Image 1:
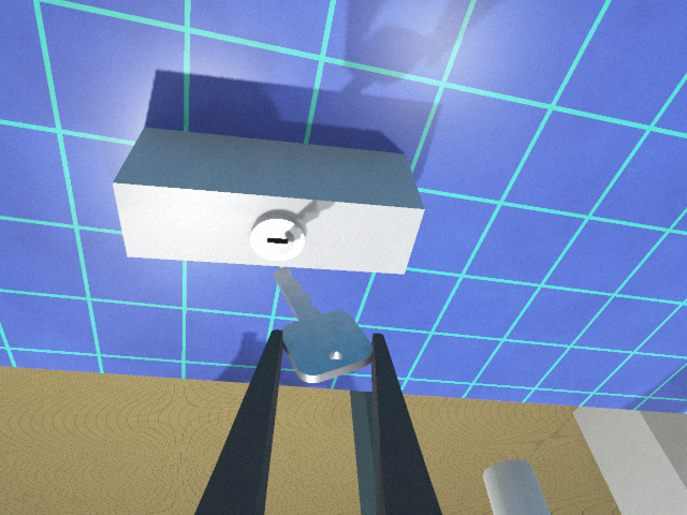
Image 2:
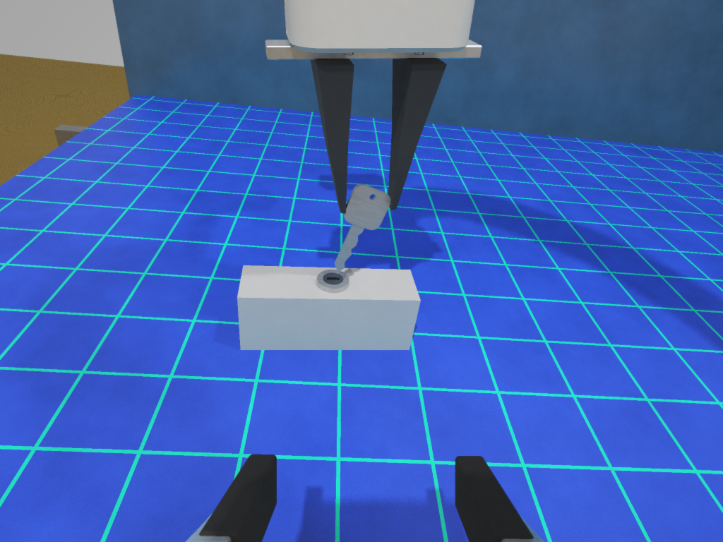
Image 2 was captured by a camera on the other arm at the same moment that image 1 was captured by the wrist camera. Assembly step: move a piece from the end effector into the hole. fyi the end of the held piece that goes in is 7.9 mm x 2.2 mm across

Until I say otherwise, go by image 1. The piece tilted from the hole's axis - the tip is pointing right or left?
left
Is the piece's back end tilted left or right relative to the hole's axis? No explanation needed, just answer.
right
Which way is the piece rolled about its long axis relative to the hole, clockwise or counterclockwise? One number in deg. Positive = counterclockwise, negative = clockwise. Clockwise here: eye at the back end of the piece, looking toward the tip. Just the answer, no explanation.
6
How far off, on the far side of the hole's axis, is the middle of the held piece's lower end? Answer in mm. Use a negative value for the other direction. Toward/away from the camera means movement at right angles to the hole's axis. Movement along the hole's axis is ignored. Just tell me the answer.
5.5
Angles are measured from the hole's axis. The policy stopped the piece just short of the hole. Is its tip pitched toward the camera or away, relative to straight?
Its tip is pitched away from the camera.
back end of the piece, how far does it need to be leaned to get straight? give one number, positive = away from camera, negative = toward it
+10°
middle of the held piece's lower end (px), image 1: (281, 270)
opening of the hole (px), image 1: (277, 240)
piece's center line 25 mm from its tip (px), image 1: (303, 307)
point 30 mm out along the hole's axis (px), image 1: (274, 293)
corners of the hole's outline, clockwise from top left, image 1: (267, 237), (288, 238), (287, 244), (266, 242)
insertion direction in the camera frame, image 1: [-0.07, -0.66, 0.75]
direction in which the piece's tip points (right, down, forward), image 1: [-0.42, -0.50, 0.76]
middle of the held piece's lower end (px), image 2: (338, 269)
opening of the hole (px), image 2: (333, 278)
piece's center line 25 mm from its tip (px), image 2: (353, 236)
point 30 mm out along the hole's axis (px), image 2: (336, 240)
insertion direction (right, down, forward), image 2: [-0.10, 0.82, 0.57]
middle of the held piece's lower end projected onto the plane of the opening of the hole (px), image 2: (336, 283)
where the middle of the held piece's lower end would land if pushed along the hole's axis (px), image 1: (282, 251)
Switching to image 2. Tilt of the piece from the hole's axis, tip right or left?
left
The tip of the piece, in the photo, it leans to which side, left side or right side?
left
